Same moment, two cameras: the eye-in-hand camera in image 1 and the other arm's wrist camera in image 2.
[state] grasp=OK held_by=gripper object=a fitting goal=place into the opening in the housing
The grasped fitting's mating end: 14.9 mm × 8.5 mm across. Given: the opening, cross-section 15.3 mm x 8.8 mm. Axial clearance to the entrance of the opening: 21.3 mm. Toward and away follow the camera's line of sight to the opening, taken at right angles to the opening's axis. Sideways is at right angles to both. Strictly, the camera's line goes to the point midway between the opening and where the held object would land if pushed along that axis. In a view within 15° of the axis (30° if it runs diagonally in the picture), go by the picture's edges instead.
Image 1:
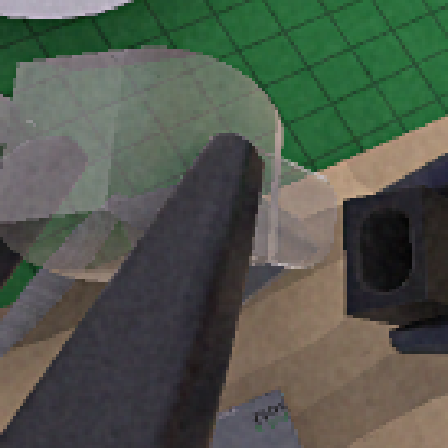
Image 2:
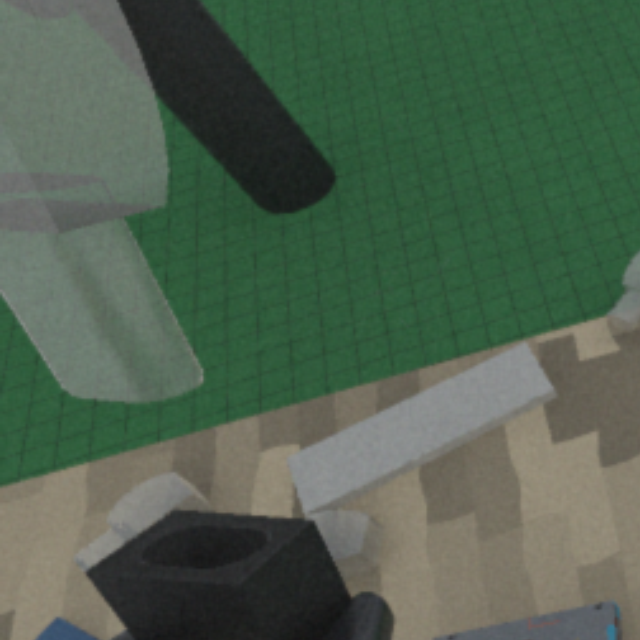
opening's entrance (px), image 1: (384, 248)
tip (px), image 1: (308, 222)
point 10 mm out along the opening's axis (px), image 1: (357, 238)
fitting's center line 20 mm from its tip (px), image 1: (230, 194)
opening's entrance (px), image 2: (203, 542)
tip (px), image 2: (137, 385)
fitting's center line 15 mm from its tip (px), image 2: (60, 251)
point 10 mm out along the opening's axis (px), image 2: (164, 477)
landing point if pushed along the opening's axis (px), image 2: (223, 533)
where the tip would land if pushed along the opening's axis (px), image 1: (371, 244)
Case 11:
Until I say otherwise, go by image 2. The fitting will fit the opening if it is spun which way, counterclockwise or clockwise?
counterclockwise
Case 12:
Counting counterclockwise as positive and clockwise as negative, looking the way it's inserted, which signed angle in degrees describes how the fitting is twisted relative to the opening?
-3°
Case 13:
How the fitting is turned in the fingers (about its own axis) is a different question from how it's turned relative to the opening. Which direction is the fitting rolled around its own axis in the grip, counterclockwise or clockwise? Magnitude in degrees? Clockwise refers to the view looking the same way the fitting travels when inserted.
7° counterclockwise
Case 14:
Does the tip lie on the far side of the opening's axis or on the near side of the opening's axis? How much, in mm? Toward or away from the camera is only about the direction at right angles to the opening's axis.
0.5 mm to the far side
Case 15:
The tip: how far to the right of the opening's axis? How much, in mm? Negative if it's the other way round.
2.4
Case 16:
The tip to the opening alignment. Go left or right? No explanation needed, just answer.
left
